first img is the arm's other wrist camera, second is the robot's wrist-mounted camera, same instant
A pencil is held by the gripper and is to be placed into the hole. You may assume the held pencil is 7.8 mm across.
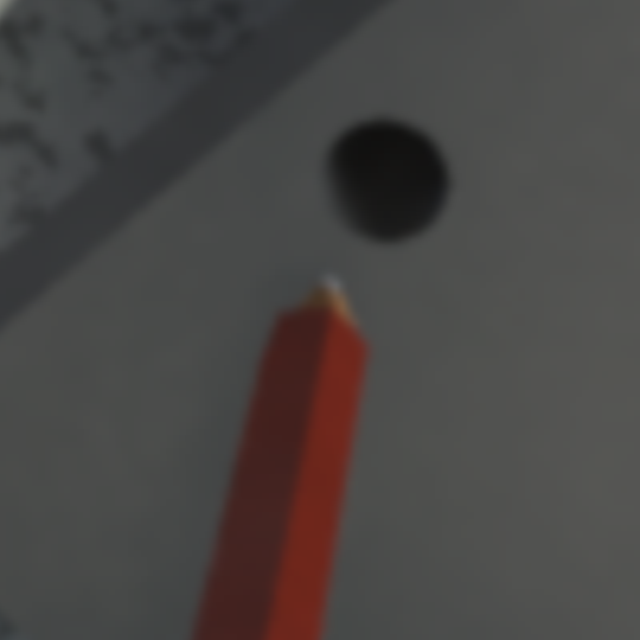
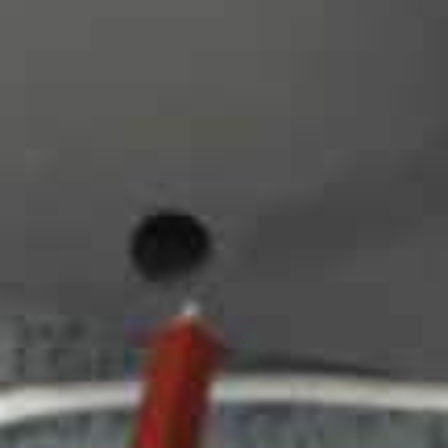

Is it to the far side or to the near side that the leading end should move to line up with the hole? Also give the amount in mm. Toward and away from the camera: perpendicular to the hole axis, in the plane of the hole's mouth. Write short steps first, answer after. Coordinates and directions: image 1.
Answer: Image 1: leading end at (329, 282), hole at (384, 181)
Image 2: leading end at (193, 307), hole at (171, 250)
Let g be the gap along the axis, d the offset away from image 1's camera, and s the offset to the right in image 1
s ≈ -1.9 mm
In image 1 it looks 8.4 mm out along the axis: 0.33 g + 0.94 d + 0.01 s = 8.4
In image 2 it looks 6.0 mm out along the axis: 0.35 g - 0.49 d - 0.8 s = 6.0
Solving: g = 17.0 mm, d = 3.0 mm
Answer: Near side, 3.0 mm

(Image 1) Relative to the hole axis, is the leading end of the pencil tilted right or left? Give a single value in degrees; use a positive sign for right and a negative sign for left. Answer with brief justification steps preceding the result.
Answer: Leading end at (329, 282)
50 mm back along its center line: (269, 571)
If it were straight, that would be at (241, 571)
The difference has a component of 26.3 px right
At about 16.7 px/mm, that's 26.3 / 16.7 = 1.6 mm
Its rear end leans asin(1.6 / 50) = 2° that way, so its leading end points left
Answer: -2
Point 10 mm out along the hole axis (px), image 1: (373, 223)
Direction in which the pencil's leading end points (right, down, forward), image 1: [-0.02, -0.38, 0.93]
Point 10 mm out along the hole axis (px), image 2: (166, 279)
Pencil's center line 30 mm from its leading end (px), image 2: (172, 408)
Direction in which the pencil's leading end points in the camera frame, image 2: [-0.02, -0.38, 0.93]
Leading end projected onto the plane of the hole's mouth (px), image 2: (200, 256)
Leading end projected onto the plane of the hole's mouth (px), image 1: (351, 208)

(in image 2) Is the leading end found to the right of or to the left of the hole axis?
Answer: Right
